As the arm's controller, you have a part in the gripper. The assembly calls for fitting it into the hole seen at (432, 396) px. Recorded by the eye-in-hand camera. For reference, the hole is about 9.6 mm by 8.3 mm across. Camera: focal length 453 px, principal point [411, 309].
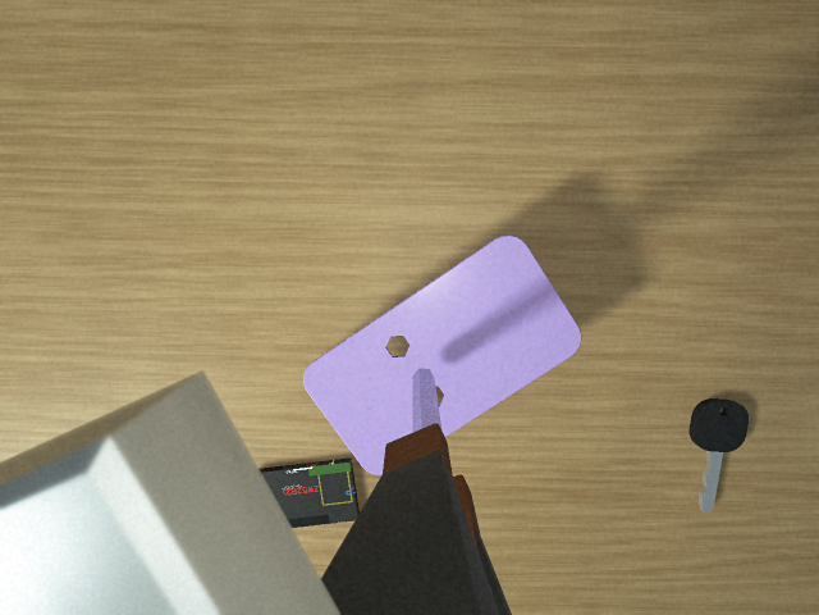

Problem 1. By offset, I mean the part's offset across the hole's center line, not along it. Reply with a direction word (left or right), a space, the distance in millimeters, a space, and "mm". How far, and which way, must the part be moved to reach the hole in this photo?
right 3 mm
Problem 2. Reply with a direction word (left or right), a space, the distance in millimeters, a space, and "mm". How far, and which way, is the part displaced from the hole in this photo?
left 3 mm
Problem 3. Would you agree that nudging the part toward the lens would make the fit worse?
Yes
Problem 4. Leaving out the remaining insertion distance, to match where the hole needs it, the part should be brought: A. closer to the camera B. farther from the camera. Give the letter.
B
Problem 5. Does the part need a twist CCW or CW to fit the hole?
It needs a 10° twist CCW.
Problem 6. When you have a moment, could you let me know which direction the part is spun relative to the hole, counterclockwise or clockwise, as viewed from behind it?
Clockwise
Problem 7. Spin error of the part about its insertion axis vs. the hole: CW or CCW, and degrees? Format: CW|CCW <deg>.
CW 10
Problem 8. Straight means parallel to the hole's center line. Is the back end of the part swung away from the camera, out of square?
Yes
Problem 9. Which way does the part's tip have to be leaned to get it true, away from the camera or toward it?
Away
